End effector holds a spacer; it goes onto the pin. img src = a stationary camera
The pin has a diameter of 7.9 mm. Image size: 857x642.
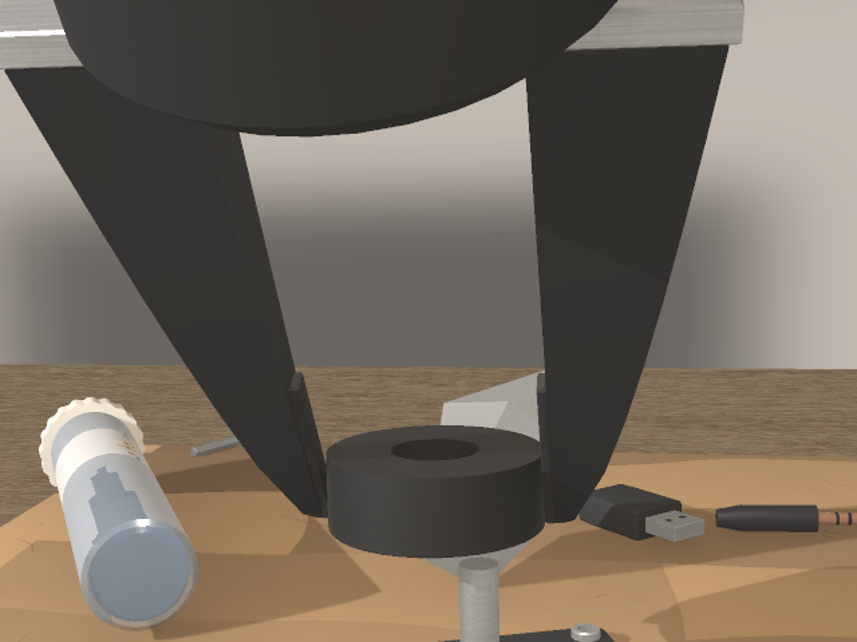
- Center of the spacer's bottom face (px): [436, 523]
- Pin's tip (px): [478, 563]
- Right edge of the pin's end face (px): [498, 563]
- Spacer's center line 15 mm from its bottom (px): [434, 450]
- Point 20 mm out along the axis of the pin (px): [476, 465]
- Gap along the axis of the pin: 7 mm
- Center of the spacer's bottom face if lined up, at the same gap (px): [477, 528]
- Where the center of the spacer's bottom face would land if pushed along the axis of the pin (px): [437, 558]
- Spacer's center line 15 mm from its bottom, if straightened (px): [434, 450]
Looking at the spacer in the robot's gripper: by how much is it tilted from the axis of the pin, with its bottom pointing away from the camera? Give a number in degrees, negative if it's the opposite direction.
0
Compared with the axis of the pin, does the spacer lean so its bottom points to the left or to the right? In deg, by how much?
0°
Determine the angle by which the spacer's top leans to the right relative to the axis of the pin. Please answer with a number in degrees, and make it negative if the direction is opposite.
0
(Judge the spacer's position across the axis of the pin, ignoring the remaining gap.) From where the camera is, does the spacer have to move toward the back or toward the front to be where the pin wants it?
front
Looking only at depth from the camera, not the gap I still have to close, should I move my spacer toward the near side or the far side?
Toward the near side.
